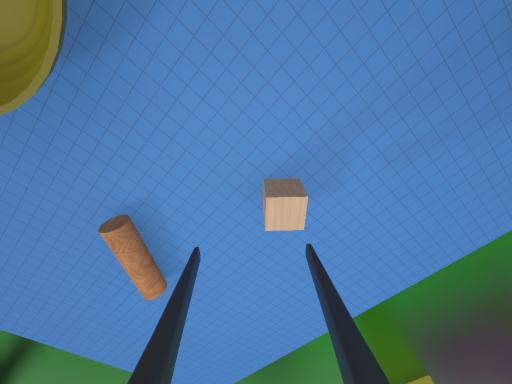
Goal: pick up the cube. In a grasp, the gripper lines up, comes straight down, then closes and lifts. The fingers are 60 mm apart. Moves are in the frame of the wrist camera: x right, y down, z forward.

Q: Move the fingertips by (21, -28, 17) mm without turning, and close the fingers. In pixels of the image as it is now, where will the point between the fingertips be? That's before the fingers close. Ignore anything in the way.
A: (286, 199)

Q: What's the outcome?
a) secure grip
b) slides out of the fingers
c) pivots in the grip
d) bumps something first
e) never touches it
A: a
